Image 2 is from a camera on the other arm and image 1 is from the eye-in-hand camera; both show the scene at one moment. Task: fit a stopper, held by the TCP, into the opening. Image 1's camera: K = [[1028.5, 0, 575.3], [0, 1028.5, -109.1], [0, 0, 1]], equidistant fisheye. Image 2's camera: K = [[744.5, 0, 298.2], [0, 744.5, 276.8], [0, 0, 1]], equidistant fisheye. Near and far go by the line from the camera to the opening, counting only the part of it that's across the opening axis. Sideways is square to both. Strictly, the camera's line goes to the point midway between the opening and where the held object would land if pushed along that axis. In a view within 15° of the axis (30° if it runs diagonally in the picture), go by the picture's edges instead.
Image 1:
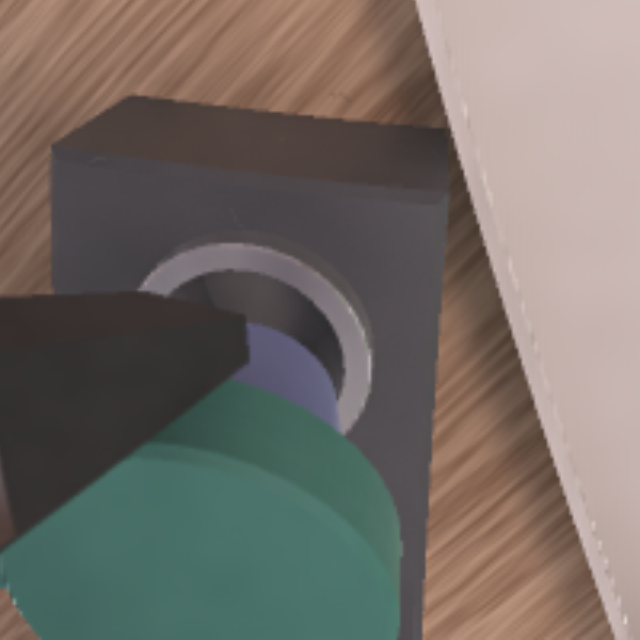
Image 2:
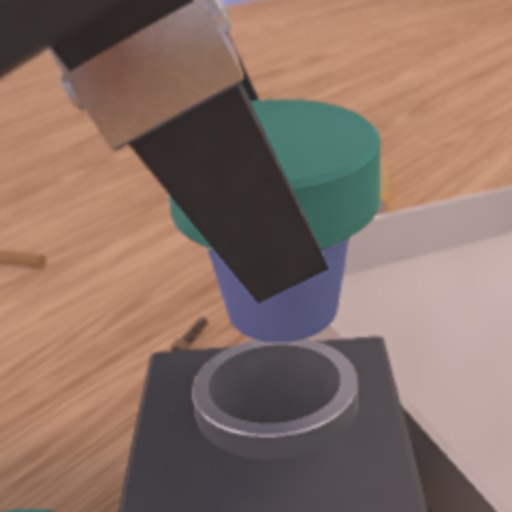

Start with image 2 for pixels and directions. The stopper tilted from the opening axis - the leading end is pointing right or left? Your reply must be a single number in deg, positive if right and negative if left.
0

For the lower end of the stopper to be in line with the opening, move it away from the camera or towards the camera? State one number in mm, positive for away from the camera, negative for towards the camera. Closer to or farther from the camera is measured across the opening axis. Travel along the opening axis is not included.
-3

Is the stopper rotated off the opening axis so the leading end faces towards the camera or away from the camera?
Away

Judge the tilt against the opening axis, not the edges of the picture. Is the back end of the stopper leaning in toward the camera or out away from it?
toward

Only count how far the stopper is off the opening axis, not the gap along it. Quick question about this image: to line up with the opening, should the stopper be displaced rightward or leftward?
It should be displaced leftward.

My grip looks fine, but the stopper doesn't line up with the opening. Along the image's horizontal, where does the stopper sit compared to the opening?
To the right of it.
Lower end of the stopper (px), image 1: [247, 398]
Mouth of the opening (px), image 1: [244, 362]
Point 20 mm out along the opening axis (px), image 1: [217, 431]
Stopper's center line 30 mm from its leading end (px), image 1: [203, 559]
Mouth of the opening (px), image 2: [274, 381]
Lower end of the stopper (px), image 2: [282, 307]
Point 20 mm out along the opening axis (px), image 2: [266, 298]
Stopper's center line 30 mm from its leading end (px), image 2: [273, 173]
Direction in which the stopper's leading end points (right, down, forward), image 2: [0.05, 0.83, 0.56]
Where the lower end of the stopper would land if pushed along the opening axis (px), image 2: [288, 372]
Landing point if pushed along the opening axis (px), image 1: [266, 346]
